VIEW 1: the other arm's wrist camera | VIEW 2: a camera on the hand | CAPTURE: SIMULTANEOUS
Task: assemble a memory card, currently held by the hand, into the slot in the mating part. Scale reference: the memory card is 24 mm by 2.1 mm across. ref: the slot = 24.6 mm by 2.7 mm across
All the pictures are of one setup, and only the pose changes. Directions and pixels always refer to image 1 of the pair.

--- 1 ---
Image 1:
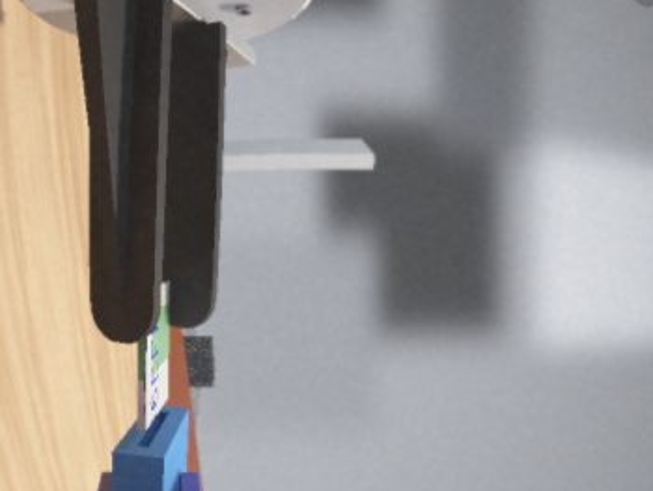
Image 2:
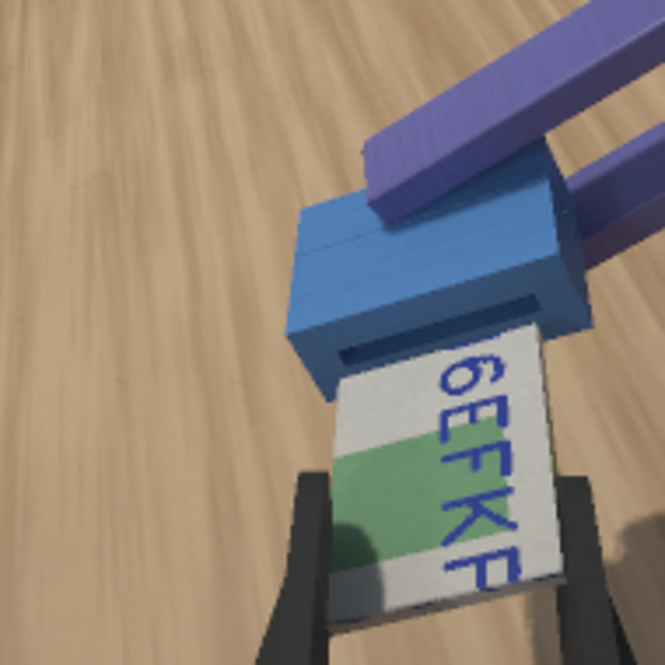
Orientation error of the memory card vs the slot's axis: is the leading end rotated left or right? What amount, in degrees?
0.0 deg
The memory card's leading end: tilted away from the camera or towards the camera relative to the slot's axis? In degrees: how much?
0.0 deg
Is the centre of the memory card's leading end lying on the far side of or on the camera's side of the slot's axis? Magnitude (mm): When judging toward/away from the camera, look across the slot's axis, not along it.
0.1 mm to the far side
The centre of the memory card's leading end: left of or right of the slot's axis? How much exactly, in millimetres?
0.3 mm left
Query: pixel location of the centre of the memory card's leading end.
(153, 413)
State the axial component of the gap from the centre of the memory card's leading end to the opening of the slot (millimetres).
3.9

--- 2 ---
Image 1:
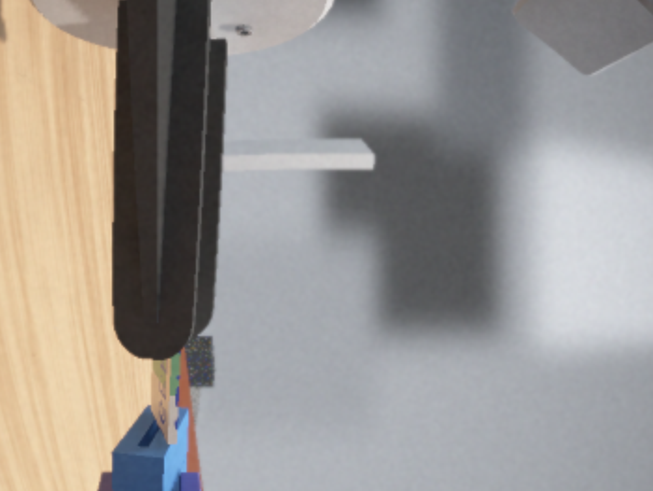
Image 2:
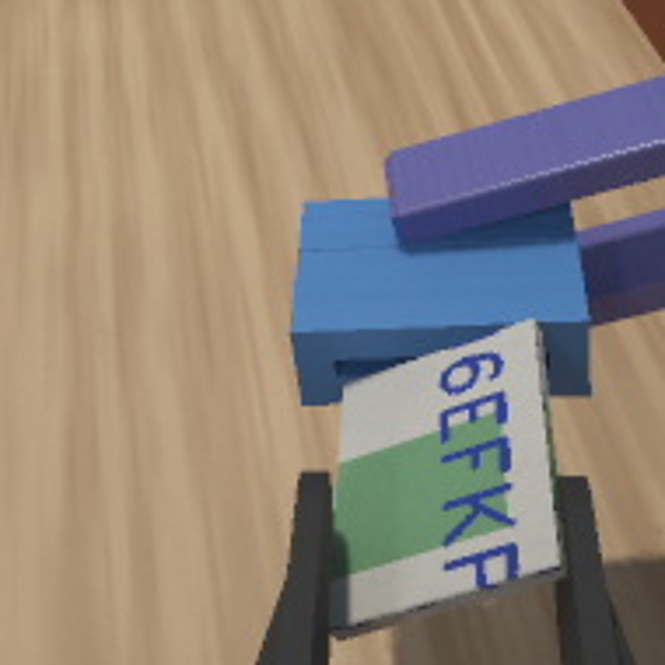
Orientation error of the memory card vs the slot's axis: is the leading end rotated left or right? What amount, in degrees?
0.9 deg left
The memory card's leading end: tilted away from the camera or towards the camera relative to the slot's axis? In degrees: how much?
0.0 deg
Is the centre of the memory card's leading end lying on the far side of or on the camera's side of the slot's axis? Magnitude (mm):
0.4 mm to the camera's side
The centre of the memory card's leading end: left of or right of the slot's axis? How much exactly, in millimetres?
1.9 mm right
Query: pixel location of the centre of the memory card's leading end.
(162, 425)
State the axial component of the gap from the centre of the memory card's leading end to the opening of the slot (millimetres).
0.8

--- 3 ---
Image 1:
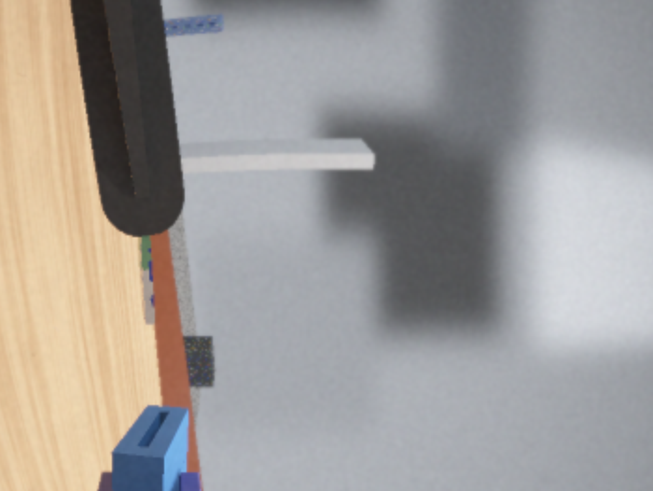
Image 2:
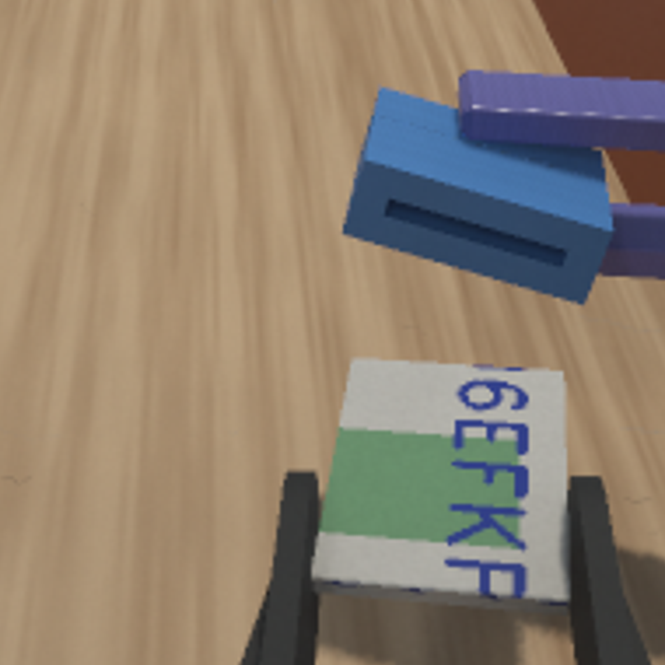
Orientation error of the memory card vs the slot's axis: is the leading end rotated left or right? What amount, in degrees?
4.0 deg right
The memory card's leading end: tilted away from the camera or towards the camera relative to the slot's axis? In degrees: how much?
0.8 deg towards
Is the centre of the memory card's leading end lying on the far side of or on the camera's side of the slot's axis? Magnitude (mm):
1.3 mm to the far side
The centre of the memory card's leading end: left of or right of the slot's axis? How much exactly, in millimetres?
2.0 mm left
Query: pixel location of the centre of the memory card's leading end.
(147, 317)
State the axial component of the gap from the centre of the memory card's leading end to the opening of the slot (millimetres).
27.8

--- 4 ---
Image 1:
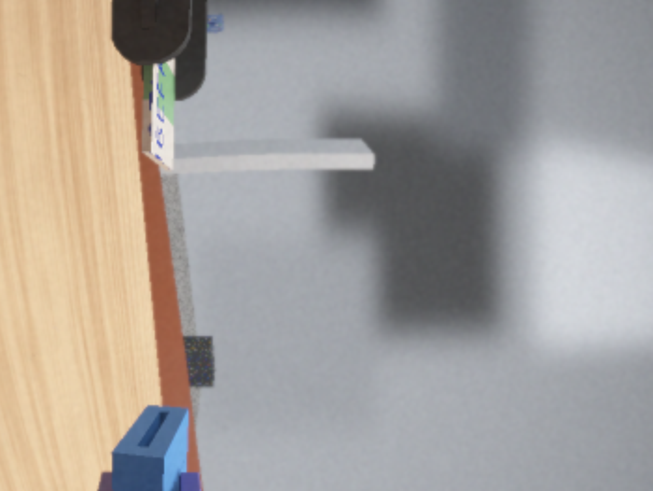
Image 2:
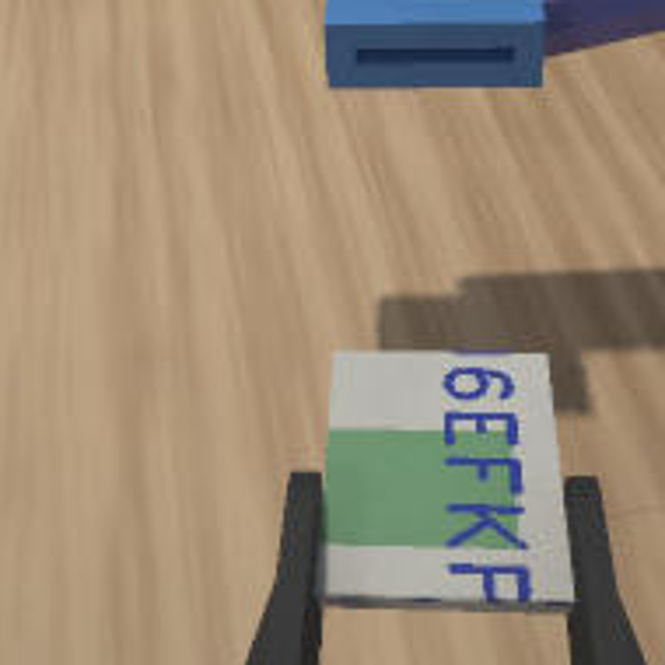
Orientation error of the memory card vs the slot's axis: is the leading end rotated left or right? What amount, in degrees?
0.0 deg
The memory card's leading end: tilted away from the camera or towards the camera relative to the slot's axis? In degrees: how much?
0.0 deg
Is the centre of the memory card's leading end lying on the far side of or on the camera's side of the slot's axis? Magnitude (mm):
0.0 mm
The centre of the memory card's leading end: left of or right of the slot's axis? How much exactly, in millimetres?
0.0 mm
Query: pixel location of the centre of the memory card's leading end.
(158, 162)
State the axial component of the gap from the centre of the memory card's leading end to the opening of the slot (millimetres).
64.9

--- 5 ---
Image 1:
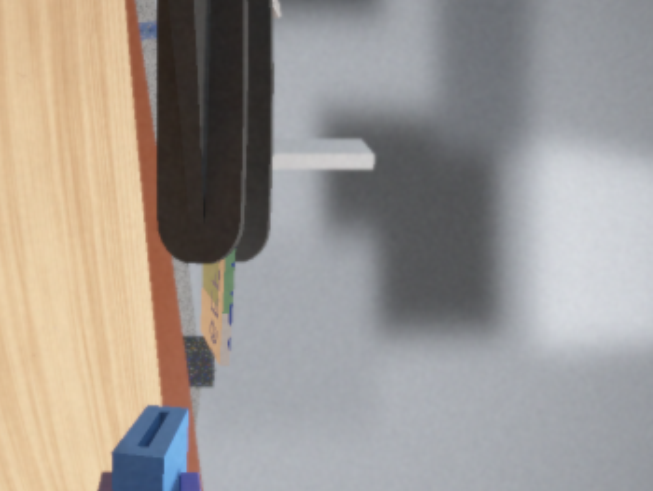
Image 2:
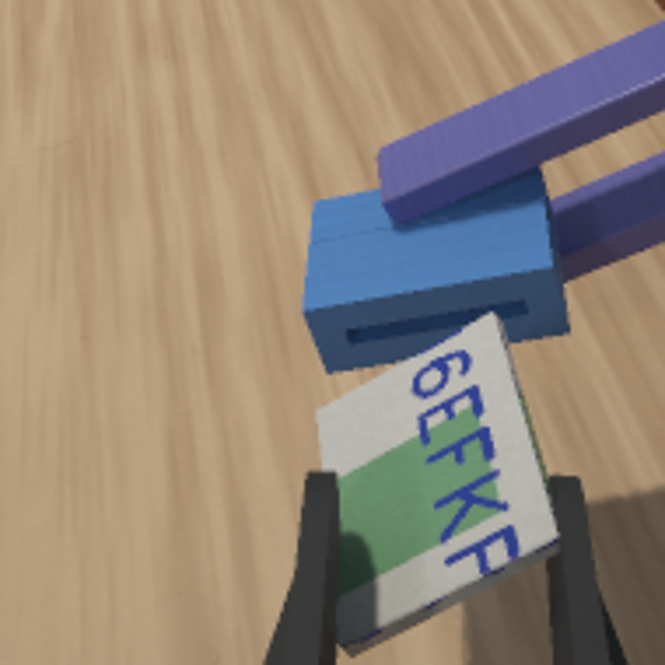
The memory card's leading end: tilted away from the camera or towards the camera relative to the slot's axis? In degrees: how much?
8.5 deg away
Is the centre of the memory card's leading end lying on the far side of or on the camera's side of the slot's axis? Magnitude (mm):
2.2 mm to the camera's side
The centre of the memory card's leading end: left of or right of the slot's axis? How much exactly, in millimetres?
13.7 mm right
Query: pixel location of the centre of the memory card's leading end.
(213, 346)
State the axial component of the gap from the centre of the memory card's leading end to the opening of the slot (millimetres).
21.7
